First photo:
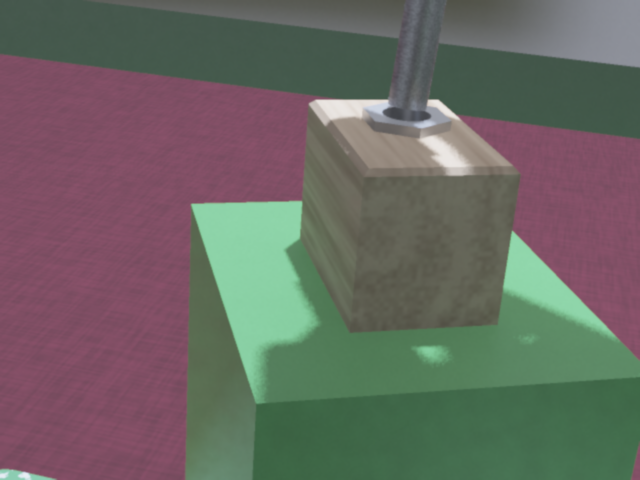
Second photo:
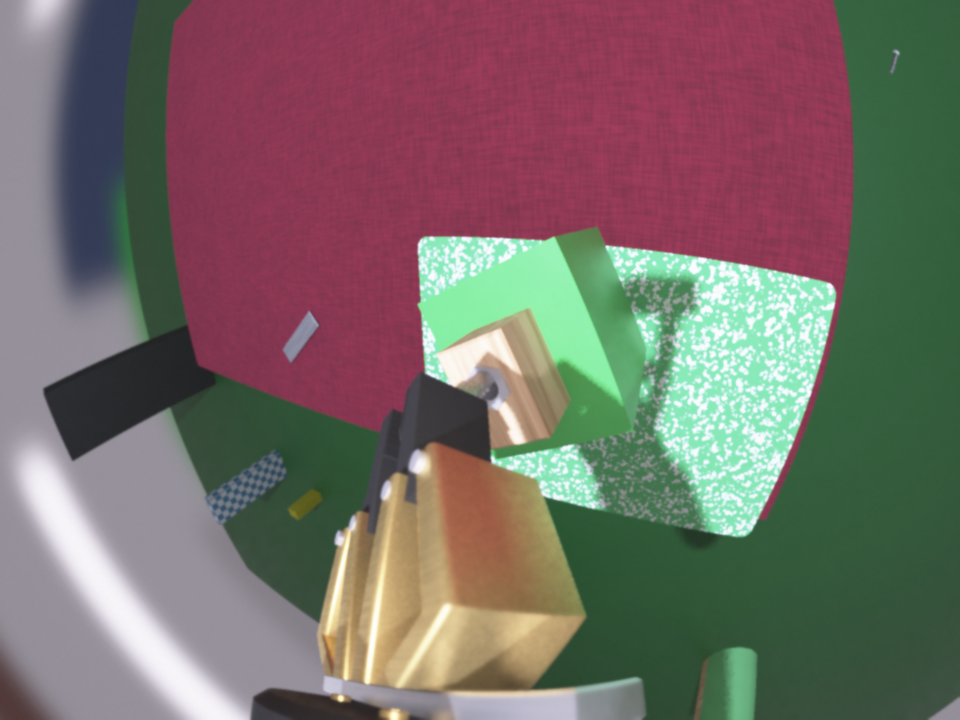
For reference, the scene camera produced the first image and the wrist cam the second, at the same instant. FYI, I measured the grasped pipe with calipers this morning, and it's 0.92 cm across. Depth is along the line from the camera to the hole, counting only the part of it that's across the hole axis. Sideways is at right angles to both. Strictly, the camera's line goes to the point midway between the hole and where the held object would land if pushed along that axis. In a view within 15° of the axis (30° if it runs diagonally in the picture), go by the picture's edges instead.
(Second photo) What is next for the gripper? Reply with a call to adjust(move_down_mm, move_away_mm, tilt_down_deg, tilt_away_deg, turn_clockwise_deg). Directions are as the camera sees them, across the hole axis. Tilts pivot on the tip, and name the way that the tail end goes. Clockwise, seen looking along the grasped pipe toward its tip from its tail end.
adjust(2.8, 2.4, 2, 7, 0)
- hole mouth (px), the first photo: x=406, y=114
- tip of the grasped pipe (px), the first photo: x=407, y=106
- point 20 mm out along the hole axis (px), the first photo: x=415, y=28
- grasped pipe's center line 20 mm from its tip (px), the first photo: x=422, y=20
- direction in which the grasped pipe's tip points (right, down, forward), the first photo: [-0.15, 0.94, 0.30]
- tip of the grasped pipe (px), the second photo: x=483, y=381
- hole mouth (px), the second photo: x=485, y=388
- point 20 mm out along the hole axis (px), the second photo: x=463, y=410
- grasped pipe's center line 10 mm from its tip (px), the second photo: x=474, y=388
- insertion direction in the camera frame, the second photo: [0.43, -0.35, 0.83]
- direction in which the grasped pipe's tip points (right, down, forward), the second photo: [0.38, -0.25, 0.89]
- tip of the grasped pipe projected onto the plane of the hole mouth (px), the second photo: x=484, y=380
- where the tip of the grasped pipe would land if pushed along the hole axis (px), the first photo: x=406, y=109
